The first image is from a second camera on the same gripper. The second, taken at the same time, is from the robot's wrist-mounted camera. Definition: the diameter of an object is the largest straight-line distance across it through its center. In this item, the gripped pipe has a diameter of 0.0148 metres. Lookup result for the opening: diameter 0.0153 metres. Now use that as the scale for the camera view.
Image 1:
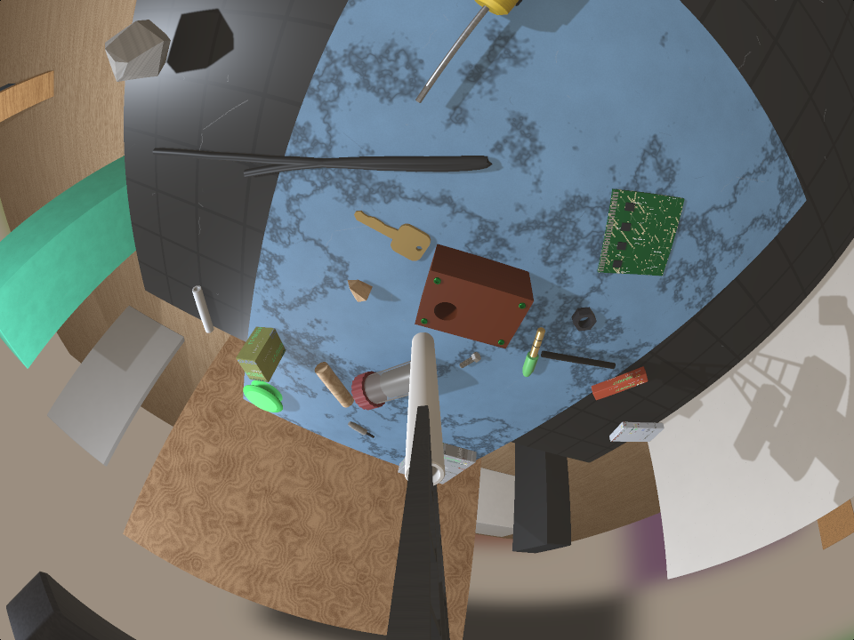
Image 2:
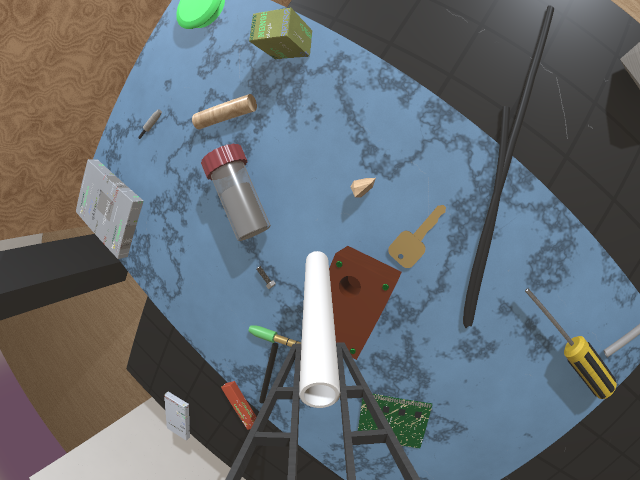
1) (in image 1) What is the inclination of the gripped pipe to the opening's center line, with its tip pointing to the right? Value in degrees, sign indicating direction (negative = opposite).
-6.0
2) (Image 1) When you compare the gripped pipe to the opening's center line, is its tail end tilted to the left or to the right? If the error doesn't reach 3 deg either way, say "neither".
right
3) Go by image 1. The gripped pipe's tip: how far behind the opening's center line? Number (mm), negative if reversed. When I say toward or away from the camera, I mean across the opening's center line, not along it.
25
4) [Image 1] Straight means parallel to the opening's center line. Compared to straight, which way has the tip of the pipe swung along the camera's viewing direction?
Away from the camera
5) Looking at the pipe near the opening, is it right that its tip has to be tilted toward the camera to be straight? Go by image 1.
Yes
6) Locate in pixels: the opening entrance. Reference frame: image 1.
(445, 311)
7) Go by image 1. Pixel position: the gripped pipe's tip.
(423, 342)
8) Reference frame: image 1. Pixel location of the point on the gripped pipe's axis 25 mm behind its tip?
(423, 359)
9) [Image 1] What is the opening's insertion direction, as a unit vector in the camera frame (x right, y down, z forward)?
[0.14, -0.67, 0.73]
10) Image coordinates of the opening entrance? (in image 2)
(349, 286)
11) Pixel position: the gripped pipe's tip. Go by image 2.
(317, 261)
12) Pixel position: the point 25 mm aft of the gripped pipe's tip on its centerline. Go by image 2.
(317, 279)
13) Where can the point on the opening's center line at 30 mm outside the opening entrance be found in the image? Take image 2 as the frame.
(336, 300)
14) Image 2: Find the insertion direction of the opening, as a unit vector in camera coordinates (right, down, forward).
[0.34, -0.15, 0.93]
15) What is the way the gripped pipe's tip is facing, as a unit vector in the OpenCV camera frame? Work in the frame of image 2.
[-0.02, -0.35, 0.93]
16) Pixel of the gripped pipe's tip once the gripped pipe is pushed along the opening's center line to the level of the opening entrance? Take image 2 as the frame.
(320, 259)
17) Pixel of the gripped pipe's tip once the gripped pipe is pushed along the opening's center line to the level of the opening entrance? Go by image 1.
(424, 335)
